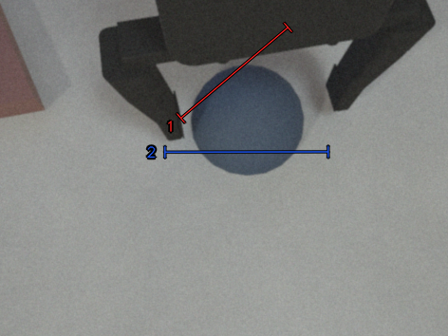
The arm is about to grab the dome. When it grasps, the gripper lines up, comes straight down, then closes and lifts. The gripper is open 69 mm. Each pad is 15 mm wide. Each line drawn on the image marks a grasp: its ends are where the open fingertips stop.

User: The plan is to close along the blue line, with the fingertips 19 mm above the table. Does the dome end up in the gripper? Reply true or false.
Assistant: false
